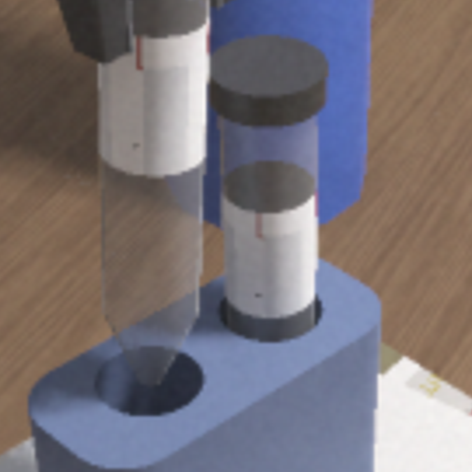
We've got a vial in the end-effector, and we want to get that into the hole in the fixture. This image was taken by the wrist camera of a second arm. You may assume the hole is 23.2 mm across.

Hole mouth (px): (149, 380)
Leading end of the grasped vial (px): (149, 378)
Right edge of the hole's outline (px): (203, 376)
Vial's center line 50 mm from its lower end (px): (152, 165)
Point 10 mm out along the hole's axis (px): (146, 343)
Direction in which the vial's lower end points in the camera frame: [-0.06, 0.75, 0.66]
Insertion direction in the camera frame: [0.01, 0.70, 0.71]
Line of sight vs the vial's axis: 54°
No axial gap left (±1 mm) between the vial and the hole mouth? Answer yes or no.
Yes
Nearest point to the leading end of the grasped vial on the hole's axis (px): (149, 379)
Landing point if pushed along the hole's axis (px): (149, 380)
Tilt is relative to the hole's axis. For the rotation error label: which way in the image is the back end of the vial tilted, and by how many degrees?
Right, 4°
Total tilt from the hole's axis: 6°
